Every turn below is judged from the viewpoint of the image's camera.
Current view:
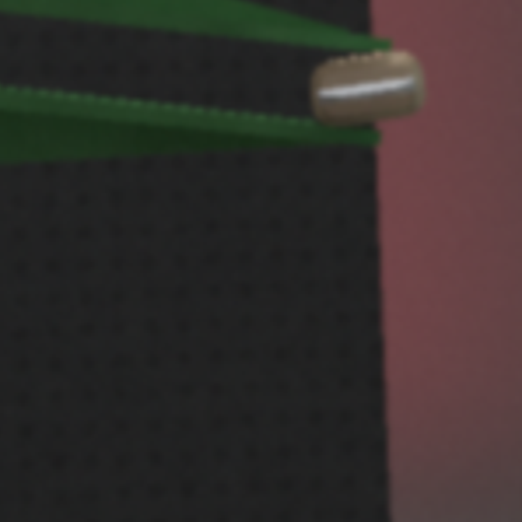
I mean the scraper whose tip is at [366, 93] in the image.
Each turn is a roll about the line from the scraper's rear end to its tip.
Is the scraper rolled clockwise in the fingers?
no
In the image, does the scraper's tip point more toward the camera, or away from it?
toward
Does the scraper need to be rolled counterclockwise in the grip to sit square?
no
